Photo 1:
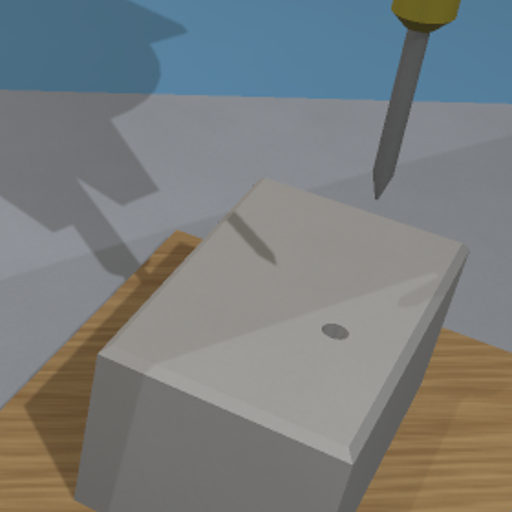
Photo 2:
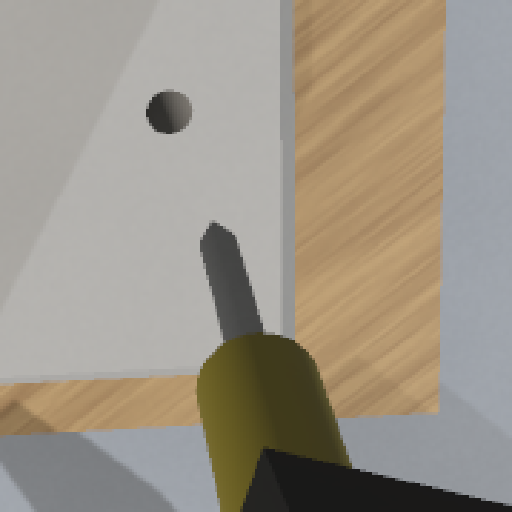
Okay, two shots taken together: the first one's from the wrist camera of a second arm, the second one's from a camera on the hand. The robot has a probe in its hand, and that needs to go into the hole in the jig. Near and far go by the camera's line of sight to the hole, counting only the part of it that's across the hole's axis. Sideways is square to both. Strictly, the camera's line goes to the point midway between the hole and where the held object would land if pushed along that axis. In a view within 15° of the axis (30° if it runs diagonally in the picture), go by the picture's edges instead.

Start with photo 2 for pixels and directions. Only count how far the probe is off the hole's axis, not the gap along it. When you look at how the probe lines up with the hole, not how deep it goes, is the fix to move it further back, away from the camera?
No
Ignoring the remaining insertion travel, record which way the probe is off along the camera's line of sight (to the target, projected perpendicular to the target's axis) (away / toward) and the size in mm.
Away, 0.8 mm
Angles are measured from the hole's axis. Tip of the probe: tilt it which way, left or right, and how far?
2° to the left
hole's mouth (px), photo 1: (335, 331)
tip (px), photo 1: (376, 199)
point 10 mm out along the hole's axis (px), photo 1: (352, 274)
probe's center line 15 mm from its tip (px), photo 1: (402, 95)
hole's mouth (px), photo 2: (169, 112)
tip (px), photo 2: (212, 223)
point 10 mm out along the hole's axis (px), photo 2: (185, 153)
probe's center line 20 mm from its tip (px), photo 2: (246, 345)
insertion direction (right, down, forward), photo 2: [-0.01, -0.28, 0.96]
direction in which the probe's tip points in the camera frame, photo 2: [0.03, -0.29, 0.96]
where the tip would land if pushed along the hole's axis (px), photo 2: (172, 120)
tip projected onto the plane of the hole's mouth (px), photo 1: (335, 334)
